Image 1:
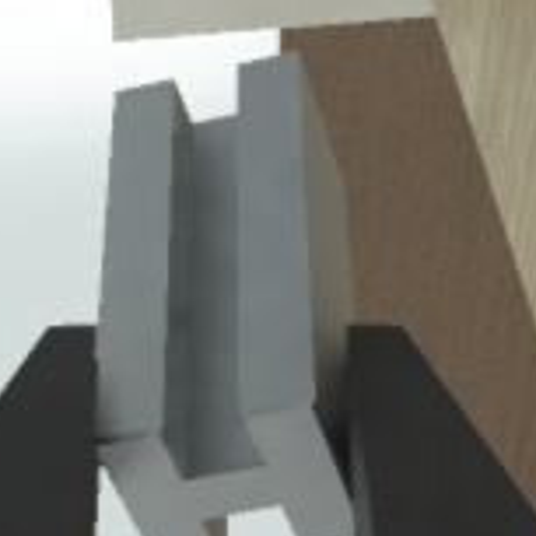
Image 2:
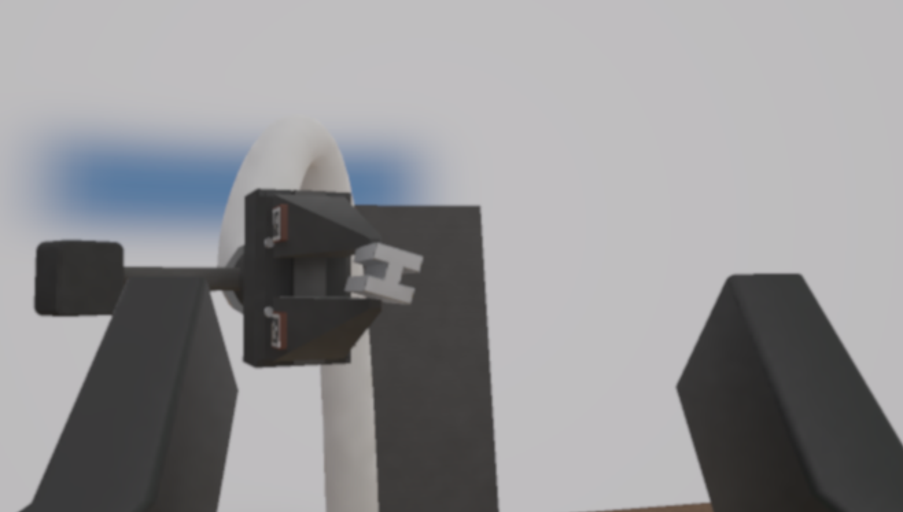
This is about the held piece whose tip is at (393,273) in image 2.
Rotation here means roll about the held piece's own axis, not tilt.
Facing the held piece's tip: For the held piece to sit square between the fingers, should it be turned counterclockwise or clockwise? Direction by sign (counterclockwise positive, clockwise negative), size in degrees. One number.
16

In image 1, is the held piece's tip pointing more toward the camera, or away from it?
away
